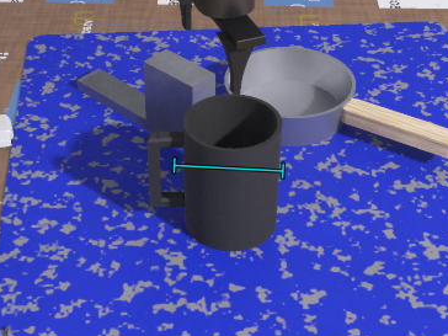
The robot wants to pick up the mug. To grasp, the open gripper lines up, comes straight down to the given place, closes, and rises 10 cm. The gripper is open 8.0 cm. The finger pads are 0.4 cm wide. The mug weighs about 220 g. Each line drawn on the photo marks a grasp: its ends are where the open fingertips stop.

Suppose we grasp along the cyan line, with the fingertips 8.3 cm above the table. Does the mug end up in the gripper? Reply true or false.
false
